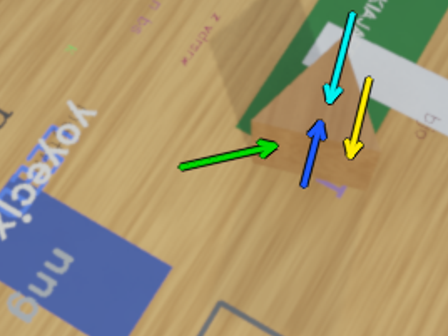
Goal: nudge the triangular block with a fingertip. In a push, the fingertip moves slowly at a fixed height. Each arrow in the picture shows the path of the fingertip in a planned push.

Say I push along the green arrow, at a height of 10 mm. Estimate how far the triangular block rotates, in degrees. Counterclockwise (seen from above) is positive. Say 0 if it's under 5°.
0
